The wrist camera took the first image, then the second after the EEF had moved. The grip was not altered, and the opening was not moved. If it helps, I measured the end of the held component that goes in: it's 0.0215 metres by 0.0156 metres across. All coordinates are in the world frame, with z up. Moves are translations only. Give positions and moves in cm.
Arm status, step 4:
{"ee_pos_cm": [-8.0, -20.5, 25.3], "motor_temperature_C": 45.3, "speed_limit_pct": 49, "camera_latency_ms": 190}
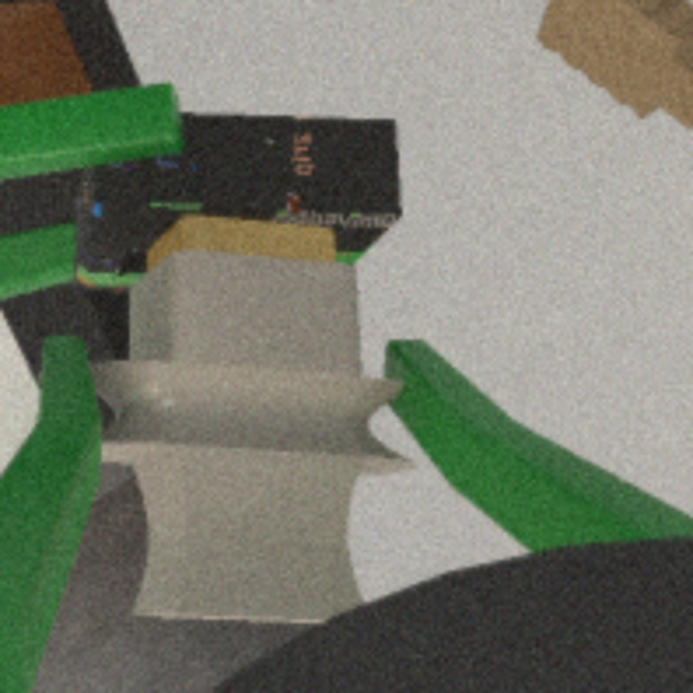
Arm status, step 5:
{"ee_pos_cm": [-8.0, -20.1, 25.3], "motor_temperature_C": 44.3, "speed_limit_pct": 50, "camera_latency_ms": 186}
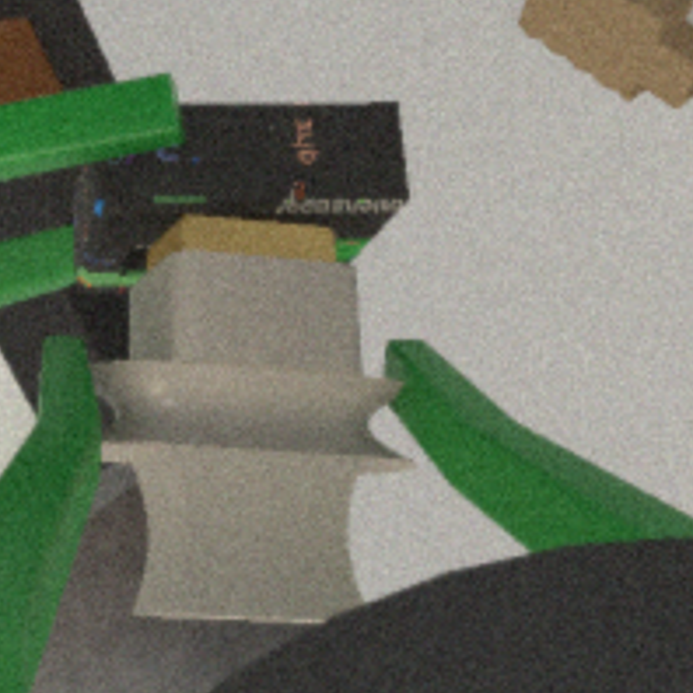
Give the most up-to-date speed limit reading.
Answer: 50%
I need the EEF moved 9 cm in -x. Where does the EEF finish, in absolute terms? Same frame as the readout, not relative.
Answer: [-17.0, -20.1, 25.3]
